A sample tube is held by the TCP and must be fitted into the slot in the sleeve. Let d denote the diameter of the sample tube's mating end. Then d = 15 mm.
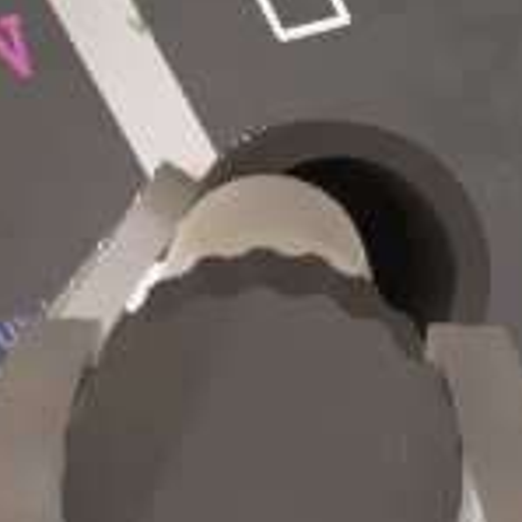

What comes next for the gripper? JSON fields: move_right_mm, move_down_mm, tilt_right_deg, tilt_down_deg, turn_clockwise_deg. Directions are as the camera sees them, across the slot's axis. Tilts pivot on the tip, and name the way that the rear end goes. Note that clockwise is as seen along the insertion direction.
{"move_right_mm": 5.7, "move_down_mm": 0.5, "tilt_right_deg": 4, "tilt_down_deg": -5, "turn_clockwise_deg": 0}

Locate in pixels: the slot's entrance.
(339, 275)

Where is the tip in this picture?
(266, 272)

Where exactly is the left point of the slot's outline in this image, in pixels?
(220, 276)

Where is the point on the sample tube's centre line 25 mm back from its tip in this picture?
(265, 340)

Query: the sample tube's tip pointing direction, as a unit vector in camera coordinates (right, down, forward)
[-0.02, 0.00, 1.00]

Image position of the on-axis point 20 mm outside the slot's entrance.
(369, 299)

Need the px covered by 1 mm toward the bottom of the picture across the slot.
13.2

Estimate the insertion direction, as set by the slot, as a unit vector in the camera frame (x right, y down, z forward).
[-0.09, 0.09, 0.99]

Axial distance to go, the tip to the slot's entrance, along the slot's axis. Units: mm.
Unclear from nearly end-on: about 0 to 8 mm. A side view would help.

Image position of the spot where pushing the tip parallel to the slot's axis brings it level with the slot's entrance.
(264, 270)

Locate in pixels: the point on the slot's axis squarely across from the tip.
(342, 278)
